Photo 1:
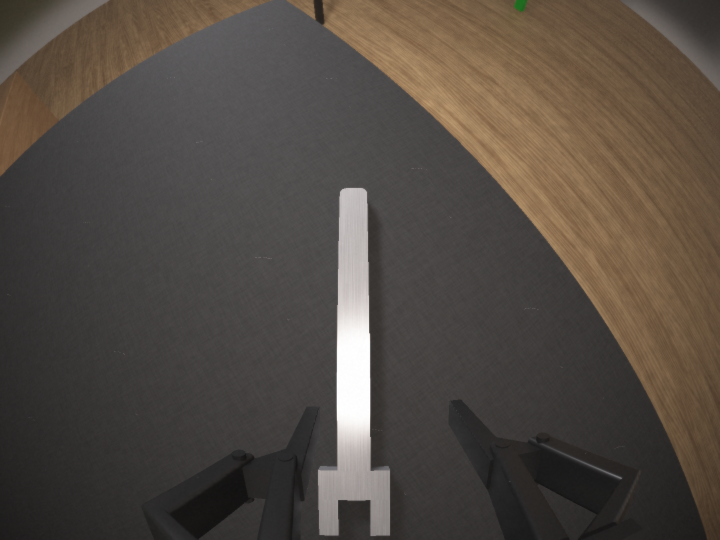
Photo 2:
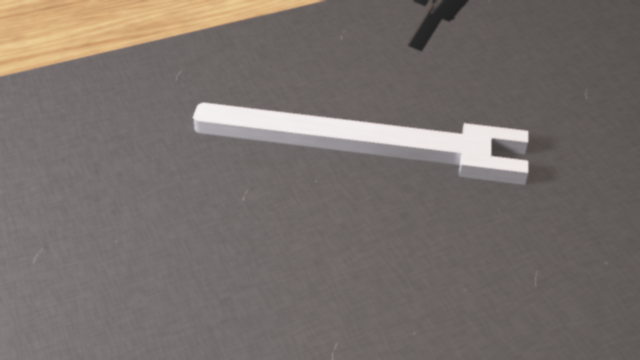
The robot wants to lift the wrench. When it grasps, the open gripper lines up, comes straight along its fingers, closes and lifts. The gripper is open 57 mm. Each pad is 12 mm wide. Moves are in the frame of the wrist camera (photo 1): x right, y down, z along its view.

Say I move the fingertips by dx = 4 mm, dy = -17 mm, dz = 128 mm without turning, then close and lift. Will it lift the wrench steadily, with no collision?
No.

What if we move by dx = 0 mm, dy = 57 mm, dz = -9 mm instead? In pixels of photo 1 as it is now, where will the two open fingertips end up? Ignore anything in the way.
[323, 526] and [442, 520]

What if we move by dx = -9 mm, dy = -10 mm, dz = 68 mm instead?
[318, 358] and [409, 355]

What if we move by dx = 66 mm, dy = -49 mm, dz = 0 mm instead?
[473, 307] and [580, 299]

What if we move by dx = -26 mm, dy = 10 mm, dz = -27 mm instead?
[247, 463] and [396, 466]

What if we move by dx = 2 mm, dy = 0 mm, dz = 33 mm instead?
[330, 393] and [437, 388]

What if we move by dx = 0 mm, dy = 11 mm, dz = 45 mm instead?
[329, 403] and [428, 399]

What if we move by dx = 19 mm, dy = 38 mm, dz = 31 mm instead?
[362, 456] and [462, 448]

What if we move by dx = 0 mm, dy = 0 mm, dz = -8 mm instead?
[318, 426] and [453, 419]
